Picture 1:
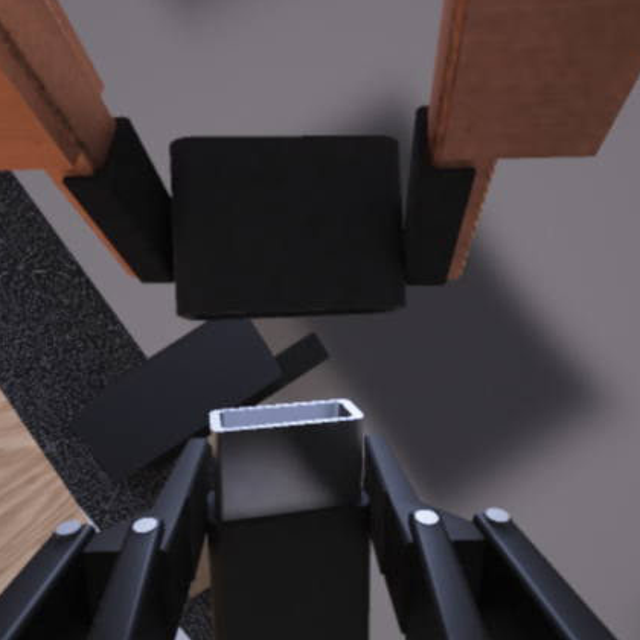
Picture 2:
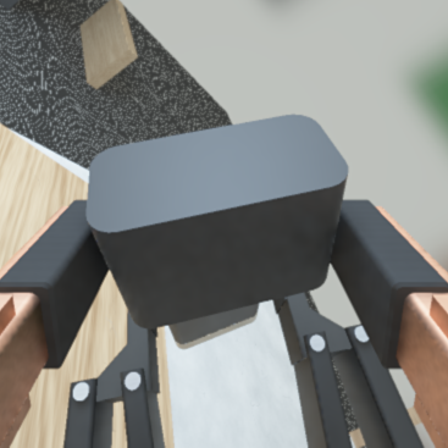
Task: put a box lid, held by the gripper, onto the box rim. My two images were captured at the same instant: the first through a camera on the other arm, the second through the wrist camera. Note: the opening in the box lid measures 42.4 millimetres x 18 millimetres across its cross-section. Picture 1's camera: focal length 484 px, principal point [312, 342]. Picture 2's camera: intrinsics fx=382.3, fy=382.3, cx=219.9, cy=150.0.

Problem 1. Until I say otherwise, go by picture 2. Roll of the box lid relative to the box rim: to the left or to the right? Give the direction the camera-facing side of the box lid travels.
Left
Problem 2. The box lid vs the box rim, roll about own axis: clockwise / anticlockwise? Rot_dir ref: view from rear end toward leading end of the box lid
Clockwise
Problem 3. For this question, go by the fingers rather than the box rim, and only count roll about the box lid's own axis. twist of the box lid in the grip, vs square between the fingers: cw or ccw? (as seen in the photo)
ccw
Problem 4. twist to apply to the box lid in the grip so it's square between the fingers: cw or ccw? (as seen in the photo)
cw
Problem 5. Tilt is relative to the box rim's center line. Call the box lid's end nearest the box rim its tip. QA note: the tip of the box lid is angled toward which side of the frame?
Right
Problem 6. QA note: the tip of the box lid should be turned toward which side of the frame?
Left
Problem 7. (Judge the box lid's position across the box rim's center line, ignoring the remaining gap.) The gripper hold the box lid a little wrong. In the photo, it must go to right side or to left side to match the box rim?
Left side
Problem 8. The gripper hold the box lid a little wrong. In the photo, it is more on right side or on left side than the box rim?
Right side
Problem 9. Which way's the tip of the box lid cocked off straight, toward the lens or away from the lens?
Toward
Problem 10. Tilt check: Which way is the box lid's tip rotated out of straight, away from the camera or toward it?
The tip is rotated 12° toward the camera.
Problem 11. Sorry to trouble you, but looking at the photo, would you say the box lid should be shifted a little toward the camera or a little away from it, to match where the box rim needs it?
away
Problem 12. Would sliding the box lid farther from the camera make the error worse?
No
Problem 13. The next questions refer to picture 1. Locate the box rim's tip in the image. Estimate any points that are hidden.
[285, 414]
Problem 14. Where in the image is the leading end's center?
[292, 314]
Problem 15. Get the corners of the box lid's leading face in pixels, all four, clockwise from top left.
[171, 314], [413, 305], [386, 313], [190, 321]
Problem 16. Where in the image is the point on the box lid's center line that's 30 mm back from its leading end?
[286, 175]
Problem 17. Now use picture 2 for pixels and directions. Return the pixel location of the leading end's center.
[225, 266]
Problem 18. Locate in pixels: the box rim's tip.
[206, 236]
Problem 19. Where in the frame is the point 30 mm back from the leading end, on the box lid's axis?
[216, 179]
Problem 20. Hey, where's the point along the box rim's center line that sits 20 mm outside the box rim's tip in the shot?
[203, 207]
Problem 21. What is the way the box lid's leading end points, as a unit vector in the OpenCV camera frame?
[0.07, 0.76, 0.64]
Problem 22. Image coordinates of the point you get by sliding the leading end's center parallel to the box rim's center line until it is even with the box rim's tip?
[225, 305]
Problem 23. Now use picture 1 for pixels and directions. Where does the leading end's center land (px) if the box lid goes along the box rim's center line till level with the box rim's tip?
[295, 448]
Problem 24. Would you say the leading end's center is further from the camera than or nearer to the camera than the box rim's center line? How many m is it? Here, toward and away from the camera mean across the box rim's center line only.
Nearer, 0.0238 m
